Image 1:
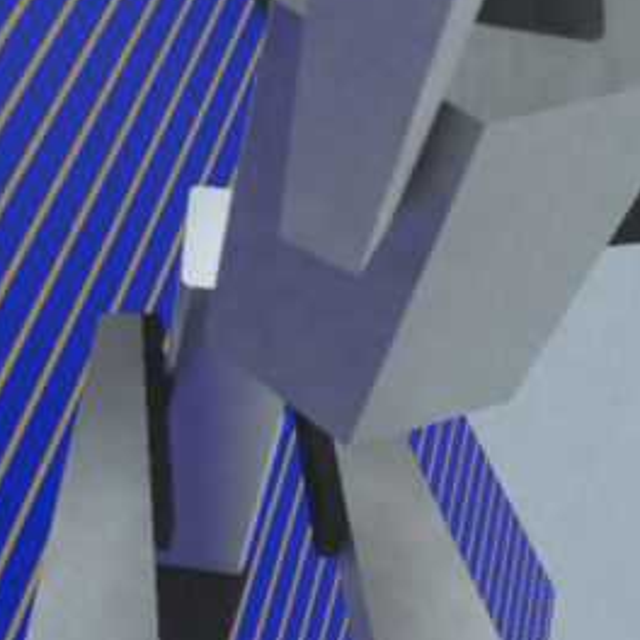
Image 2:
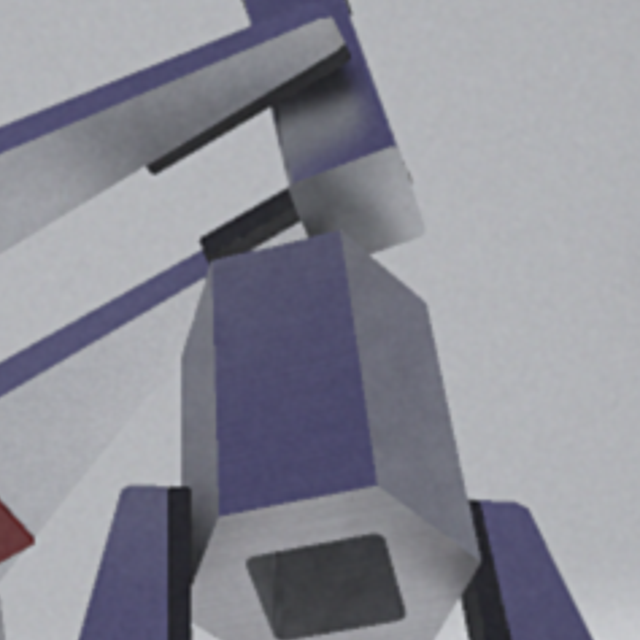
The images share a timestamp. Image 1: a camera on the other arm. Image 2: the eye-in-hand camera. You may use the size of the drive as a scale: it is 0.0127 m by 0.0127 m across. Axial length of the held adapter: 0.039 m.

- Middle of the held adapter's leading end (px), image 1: [361, 301]
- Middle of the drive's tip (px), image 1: [252, 240]
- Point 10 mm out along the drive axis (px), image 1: [267, 168]
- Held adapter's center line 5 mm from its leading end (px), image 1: [373, 268]
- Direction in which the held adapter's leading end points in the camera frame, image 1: [-0.01, 0.61, 0.79]
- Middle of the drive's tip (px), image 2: [358, 210]
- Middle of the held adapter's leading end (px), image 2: [301, 329]
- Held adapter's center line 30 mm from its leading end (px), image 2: [320, 521]
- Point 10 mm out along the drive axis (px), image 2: [373, 261]
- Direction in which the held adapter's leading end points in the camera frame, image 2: [0.02, -0.68, 0.73]
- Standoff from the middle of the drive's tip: 5.7 mm
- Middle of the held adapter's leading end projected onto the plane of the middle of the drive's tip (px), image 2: [294, 300]
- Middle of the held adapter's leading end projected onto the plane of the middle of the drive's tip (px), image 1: [348, 340]
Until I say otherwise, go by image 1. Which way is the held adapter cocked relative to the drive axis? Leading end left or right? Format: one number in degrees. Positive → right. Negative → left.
-1
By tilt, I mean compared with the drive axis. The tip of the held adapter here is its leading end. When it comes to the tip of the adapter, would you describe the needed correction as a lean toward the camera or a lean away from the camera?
Toward
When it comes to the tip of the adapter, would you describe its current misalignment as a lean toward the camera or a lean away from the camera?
Away
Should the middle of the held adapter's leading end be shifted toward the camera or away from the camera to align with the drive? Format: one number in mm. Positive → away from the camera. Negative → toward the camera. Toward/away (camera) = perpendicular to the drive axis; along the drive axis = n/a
8.7
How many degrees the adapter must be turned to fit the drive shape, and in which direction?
5° counterclockwise
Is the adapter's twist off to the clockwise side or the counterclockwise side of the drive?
clockwise
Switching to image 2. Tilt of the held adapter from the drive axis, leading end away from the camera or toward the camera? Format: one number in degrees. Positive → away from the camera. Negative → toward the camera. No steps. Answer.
-1
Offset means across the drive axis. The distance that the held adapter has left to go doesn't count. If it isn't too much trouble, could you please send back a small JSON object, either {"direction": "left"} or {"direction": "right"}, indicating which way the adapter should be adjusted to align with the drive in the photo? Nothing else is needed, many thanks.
{"direction": "right"}
